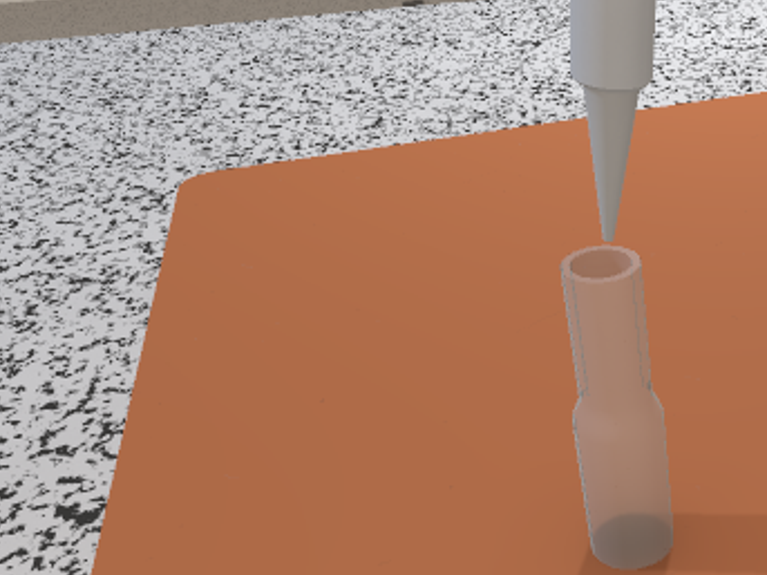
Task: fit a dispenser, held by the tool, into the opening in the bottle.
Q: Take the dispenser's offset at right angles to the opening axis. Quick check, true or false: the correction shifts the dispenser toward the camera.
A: False
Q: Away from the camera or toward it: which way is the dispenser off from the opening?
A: toward
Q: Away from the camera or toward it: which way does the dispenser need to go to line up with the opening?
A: away
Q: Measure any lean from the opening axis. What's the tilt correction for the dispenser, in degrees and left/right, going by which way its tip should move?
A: 6.7° right
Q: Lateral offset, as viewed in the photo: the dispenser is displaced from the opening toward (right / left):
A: Right
